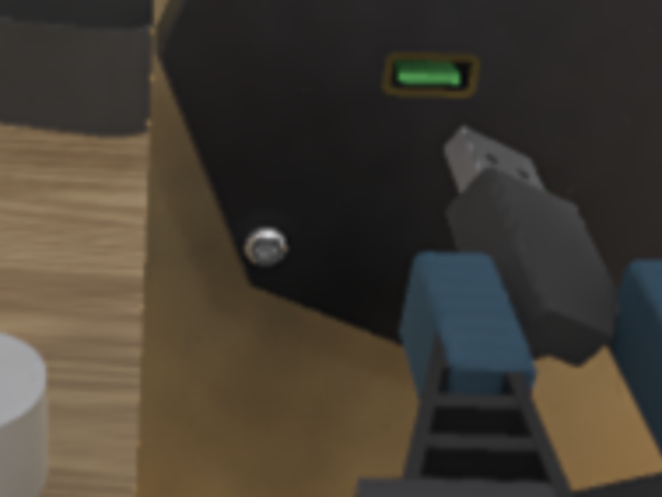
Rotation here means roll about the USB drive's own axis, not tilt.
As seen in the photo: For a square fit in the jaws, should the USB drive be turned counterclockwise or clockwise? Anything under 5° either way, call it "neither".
counterclockwise

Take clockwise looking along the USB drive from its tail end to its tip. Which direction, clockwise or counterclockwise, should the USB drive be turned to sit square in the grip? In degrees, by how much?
counterclockwise, 26°

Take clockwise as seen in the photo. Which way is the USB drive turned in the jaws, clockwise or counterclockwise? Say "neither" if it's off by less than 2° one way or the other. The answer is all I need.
clockwise
